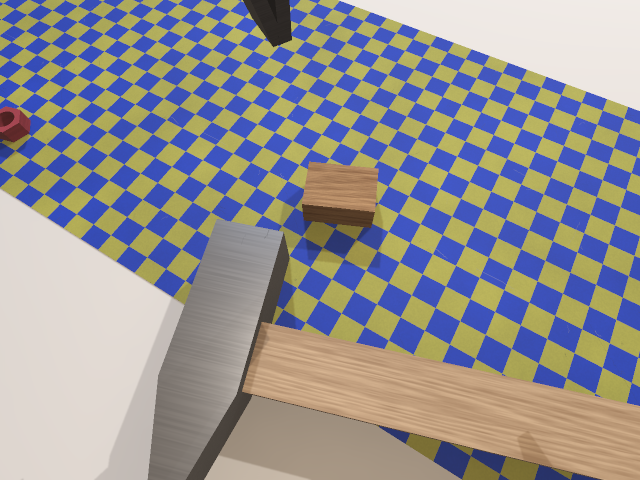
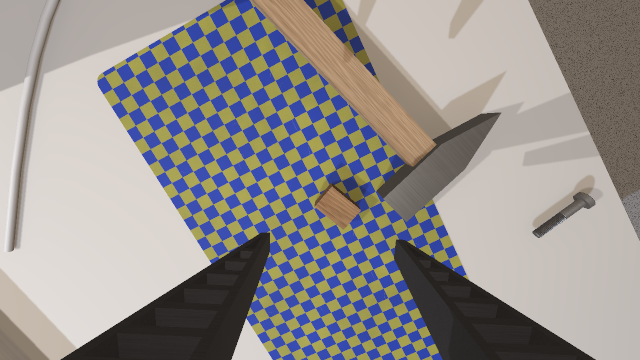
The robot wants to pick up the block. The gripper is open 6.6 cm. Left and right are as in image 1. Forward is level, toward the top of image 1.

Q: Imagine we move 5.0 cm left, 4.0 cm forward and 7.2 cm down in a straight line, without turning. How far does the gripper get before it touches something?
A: All the way
